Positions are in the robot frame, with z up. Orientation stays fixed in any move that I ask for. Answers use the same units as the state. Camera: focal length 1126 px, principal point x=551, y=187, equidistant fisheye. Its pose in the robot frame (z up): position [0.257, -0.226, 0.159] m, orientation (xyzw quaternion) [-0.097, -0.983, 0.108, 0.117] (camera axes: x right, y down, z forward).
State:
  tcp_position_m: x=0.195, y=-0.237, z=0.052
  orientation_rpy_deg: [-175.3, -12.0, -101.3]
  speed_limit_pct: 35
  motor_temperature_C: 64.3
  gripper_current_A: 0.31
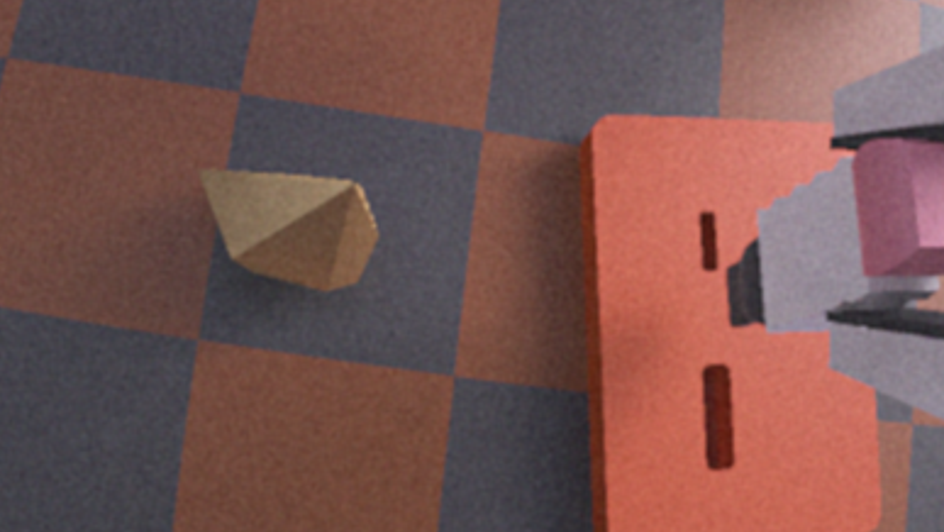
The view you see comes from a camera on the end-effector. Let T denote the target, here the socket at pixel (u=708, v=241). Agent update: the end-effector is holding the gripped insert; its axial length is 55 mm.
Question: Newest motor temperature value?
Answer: 64.3 C

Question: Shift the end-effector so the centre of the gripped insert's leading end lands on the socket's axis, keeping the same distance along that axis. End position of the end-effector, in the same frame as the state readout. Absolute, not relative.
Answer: x=0.193, y=-0.246, z=0.052

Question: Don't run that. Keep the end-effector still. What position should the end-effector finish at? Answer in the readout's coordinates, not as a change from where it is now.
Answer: x=0.195, y=-0.237, z=0.052
